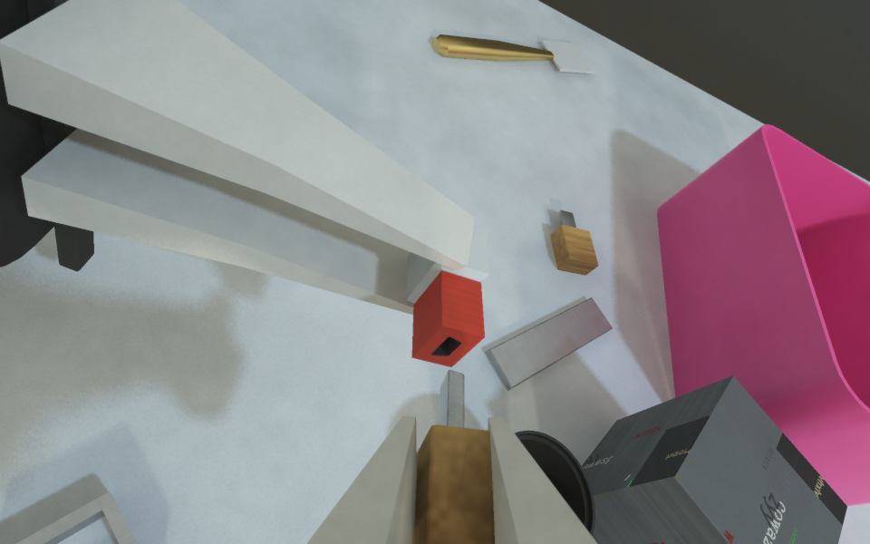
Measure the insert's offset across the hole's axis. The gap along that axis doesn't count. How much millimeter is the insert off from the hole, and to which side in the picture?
1.1 mm to the right
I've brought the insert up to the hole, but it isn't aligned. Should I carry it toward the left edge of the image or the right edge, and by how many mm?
The left edge, 1.1 mm
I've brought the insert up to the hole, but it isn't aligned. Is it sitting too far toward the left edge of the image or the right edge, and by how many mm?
The right edge, 1.1 mm
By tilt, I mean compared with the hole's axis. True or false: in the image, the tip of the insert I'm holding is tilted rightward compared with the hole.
True
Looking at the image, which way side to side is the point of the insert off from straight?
Right
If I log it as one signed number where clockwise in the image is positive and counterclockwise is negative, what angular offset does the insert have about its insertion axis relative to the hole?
-15°
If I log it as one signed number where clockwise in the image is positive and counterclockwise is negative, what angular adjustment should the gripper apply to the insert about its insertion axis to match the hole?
15°
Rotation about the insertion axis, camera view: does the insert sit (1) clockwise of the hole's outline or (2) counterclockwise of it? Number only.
2
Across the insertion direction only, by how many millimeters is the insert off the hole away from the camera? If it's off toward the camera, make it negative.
-1.8 mm
